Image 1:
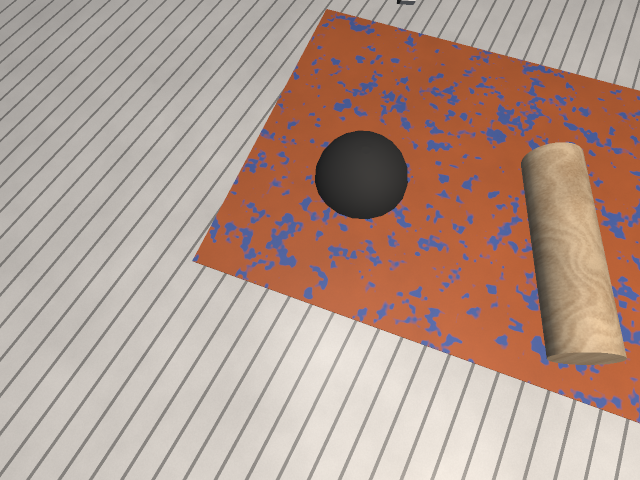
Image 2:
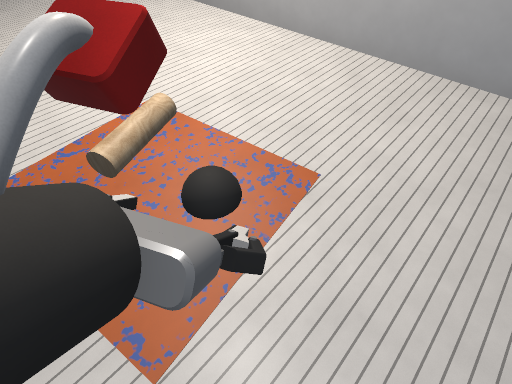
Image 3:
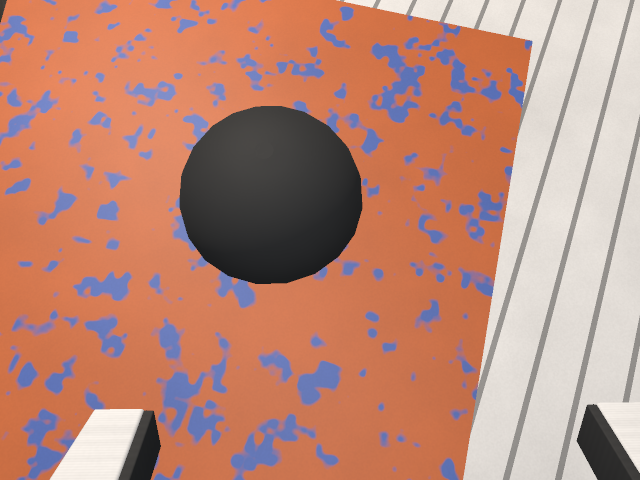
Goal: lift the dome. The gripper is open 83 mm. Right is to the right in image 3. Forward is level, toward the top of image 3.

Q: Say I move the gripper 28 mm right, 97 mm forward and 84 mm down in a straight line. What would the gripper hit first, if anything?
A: The dome
